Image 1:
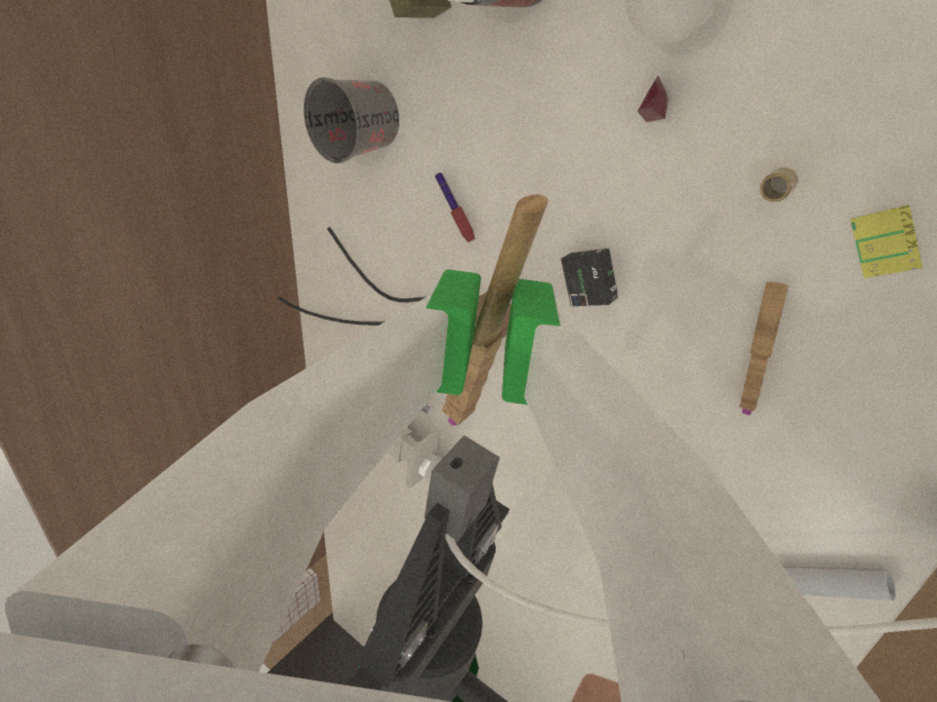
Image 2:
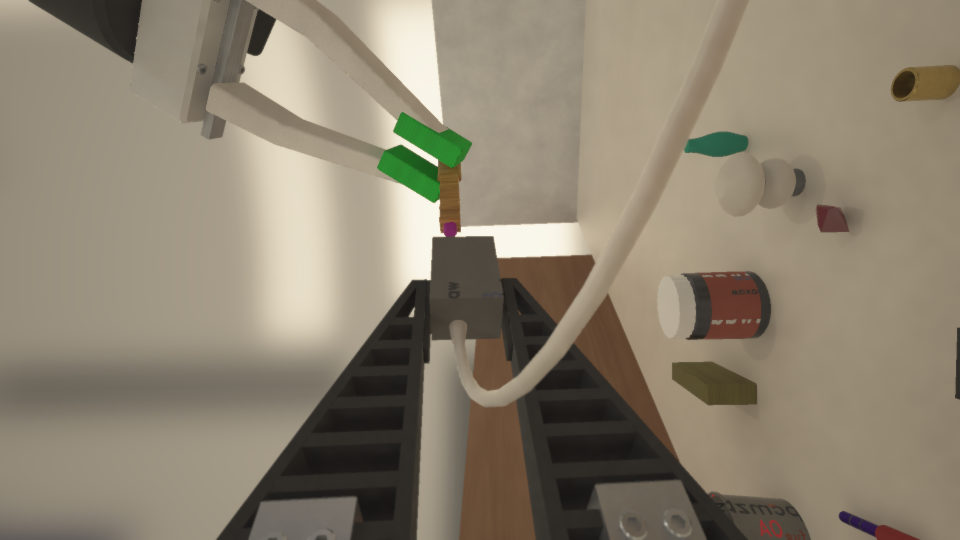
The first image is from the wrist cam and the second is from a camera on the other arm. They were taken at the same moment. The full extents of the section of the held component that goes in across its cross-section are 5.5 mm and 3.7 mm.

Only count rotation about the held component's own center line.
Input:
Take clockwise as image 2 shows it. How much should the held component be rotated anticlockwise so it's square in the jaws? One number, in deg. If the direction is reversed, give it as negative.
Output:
-31.2
